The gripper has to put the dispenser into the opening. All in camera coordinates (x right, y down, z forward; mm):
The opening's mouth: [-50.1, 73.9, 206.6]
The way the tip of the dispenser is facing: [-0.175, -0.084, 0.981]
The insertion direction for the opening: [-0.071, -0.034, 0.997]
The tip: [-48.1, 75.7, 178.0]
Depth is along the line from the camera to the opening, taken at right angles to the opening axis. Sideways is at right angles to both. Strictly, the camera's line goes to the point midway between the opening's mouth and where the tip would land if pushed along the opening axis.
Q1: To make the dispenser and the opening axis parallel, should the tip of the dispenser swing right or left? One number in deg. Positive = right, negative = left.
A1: 7
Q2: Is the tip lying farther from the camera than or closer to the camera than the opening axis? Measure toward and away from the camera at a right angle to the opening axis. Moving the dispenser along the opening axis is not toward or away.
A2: Farther
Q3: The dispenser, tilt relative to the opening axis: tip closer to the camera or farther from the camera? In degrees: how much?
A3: 0°
